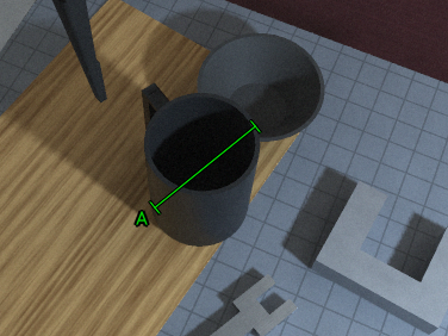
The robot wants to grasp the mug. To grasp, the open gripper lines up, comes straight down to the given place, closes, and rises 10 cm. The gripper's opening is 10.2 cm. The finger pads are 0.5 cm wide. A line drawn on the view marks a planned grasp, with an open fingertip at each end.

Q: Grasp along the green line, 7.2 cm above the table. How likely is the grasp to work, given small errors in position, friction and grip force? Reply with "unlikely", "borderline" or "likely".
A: likely
